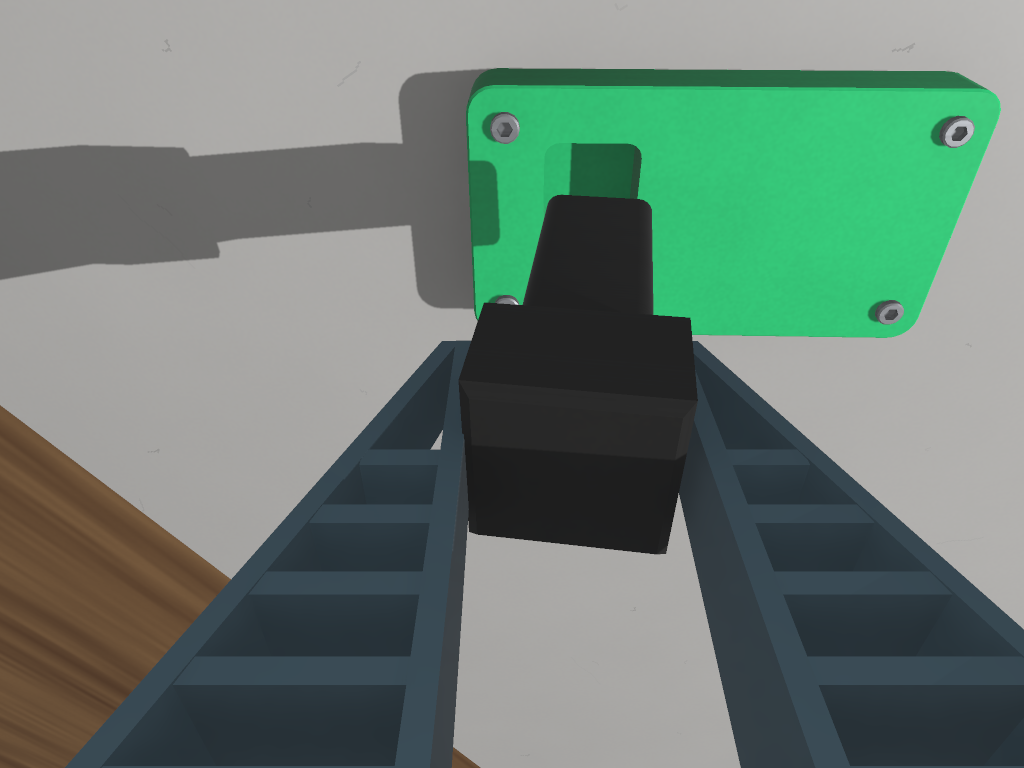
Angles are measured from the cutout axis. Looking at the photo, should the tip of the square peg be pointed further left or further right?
It should be pointed further left.
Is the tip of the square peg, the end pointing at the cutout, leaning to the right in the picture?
Yes
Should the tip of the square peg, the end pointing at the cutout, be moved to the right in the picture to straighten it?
No
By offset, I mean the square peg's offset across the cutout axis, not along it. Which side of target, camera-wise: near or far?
Far.
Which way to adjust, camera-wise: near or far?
Near.
